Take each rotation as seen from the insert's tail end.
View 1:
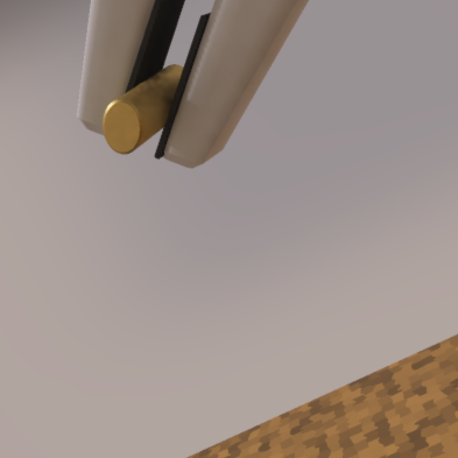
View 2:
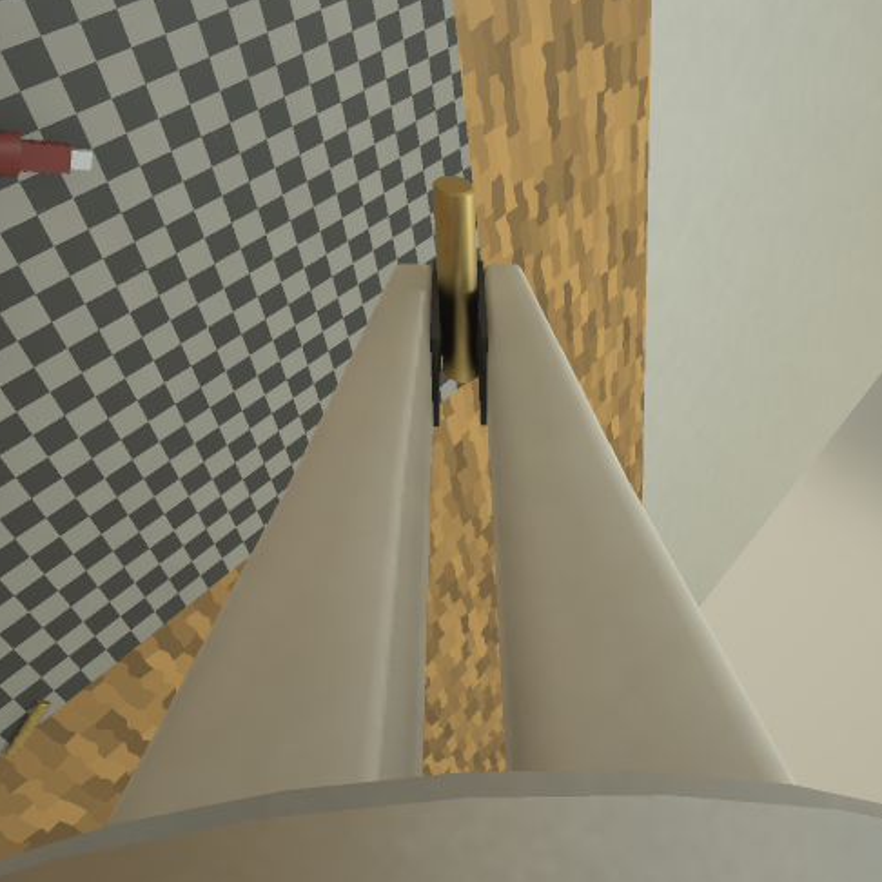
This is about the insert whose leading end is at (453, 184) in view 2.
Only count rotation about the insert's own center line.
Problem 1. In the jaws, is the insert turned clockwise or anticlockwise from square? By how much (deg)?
Clockwise, 21°
